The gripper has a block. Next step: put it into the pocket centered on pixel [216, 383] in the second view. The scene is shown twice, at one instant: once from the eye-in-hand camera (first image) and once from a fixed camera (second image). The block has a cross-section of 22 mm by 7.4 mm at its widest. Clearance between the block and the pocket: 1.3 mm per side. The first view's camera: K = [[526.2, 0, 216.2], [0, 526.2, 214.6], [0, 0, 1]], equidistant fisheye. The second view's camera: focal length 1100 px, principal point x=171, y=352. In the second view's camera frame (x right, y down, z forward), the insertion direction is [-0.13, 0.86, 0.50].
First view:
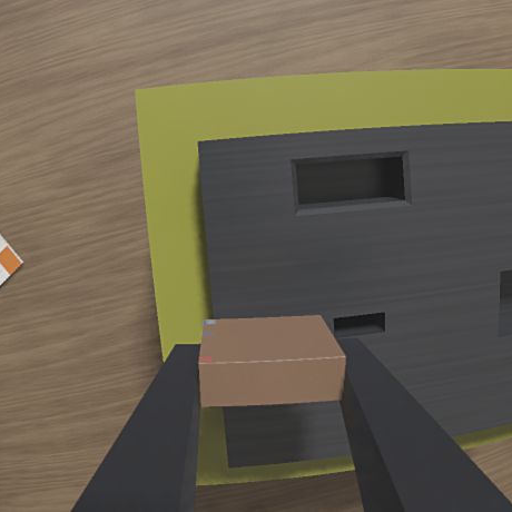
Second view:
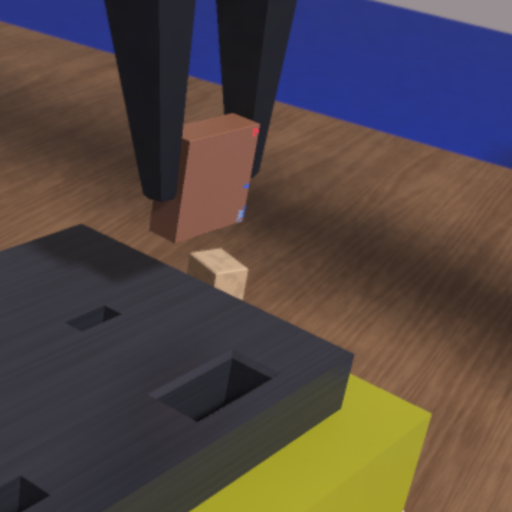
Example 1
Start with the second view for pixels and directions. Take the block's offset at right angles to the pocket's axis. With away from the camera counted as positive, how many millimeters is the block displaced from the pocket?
33.9 mm
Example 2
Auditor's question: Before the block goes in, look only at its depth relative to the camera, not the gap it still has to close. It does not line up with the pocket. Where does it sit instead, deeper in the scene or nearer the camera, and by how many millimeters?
Deeper in the scene, 33.9 mm
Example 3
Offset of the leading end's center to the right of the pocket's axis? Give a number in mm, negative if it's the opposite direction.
-9.1
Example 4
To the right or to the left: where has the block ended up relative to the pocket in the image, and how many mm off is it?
To the left, 9.1 mm
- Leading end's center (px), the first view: x=262, y=335
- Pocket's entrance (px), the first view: x=353, y=182
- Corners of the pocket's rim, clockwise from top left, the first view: x=296, y=164, x=404, y=156, x=406, y=200, x=299, y=210
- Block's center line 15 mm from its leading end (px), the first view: x=269, y=365
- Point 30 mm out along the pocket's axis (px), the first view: x=397, y=191
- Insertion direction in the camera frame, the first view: [0.01, -0.11, 0.99]
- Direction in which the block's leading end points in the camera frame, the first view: [0.01, -0.10, 0.99]
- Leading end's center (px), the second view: x=196, y=225
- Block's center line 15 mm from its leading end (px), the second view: x=207, y=159
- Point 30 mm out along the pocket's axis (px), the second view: x=241, y=243
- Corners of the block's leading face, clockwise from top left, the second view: x=148, y=230, x=217, y=209, x=242, y=221, x=174, y=243
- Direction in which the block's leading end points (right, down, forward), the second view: [-0.13, 0.86, 0.50]
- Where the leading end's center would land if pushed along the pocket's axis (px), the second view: x=185, y=297
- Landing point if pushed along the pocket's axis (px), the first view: x=257, y=310
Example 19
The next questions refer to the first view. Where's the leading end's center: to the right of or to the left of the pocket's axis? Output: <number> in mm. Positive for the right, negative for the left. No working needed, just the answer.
-20.8
